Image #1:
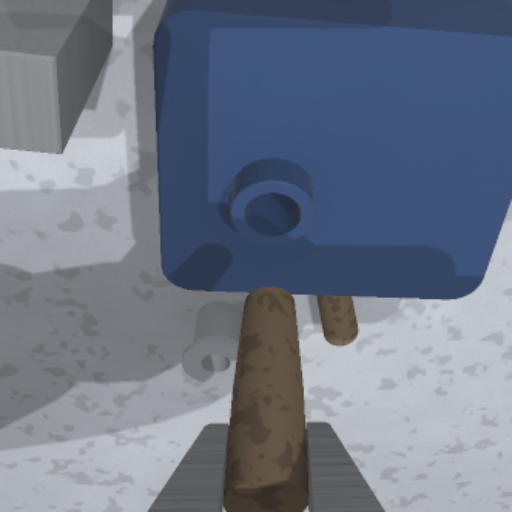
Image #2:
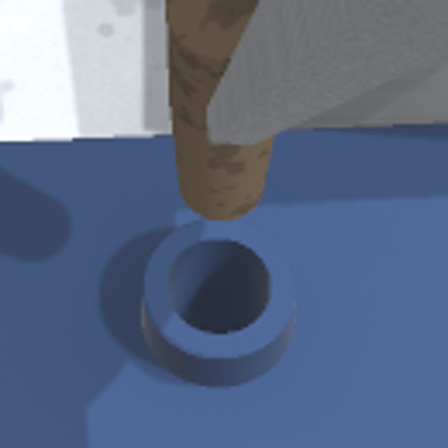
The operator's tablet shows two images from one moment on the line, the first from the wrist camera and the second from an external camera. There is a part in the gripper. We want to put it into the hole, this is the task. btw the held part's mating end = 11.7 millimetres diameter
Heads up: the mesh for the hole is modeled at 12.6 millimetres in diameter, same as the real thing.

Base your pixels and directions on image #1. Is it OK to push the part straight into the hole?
Yes. It's lined up and straight, so guide it straight in.
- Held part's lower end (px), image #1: (269, 304)
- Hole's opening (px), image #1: (272, 215)
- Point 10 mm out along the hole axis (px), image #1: (272, 246)
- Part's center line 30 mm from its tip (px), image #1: (267, 456)
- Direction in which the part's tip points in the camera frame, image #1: [-0.06, -0.57, 0.82]
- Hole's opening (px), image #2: (218, 285)
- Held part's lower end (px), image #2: (221, 182)
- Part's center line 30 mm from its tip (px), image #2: (226, 42)
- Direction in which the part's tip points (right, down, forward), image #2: [0.03, 0.57, 0.82]
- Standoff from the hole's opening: 25 mm
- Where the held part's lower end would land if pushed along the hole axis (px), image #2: (217, 284)
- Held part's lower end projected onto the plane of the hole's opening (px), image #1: (271, 215)
